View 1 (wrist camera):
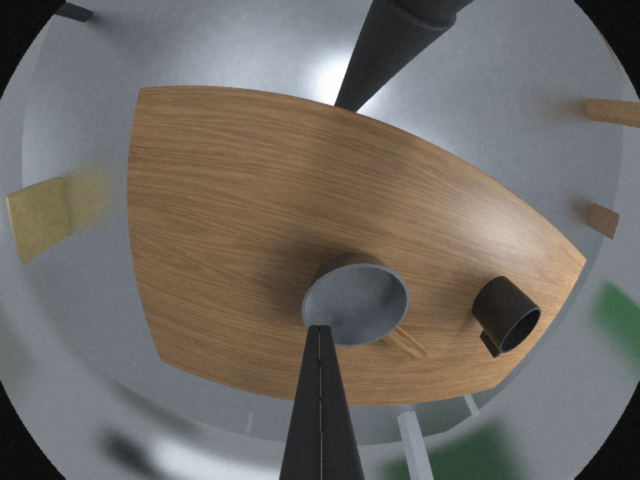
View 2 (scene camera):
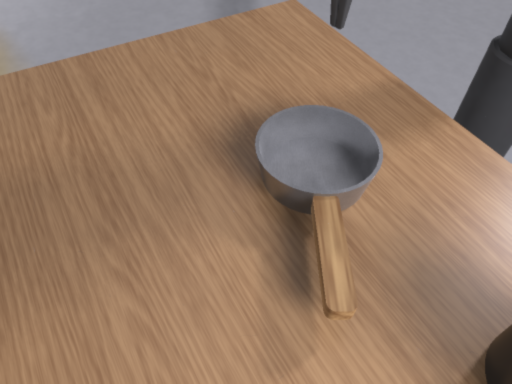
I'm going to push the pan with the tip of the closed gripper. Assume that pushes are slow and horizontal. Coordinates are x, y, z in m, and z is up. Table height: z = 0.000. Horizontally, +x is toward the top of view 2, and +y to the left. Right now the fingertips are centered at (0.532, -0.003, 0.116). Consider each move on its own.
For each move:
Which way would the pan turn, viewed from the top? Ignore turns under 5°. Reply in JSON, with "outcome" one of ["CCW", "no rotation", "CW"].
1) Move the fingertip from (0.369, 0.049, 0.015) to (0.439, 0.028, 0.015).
{"outcome": "CW"}
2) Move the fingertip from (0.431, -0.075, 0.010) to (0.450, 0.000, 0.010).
{"outcome": "no rotation"}
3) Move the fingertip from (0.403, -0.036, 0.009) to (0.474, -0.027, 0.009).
{"outcome": "CCW"}
